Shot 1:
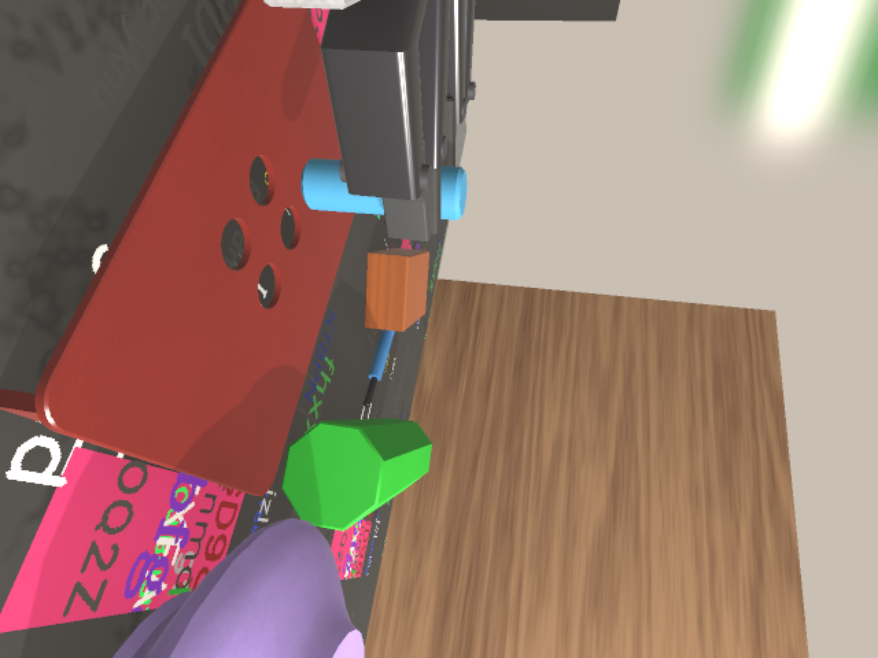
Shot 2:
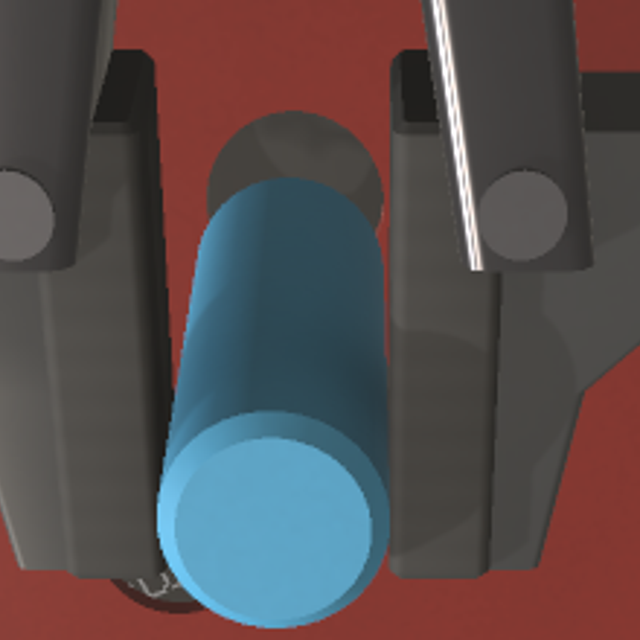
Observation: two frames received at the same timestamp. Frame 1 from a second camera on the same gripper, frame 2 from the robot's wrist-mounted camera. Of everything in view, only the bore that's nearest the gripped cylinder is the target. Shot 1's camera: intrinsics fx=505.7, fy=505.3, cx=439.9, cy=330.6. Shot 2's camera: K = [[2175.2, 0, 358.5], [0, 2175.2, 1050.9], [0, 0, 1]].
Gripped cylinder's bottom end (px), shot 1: (310, 184)
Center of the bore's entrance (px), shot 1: (262, 181)
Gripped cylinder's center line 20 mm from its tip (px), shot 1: (383, 188)
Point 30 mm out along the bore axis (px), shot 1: (371, 188)
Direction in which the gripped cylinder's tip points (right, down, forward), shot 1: [-0.98, -0.11, 0.17]
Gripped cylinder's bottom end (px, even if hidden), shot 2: (290, 268)
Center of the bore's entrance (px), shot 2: (295, 204)
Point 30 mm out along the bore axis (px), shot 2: (284, 362)
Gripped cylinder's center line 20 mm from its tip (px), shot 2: (283, 382)
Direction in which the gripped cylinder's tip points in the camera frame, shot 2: [0.00, -0.63, 0.77]
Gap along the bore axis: 13 mm
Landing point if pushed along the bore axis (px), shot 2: (295, 203)
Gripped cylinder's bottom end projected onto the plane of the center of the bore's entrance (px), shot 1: (262, 181)
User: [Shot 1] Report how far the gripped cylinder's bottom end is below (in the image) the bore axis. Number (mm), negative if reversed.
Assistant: 0
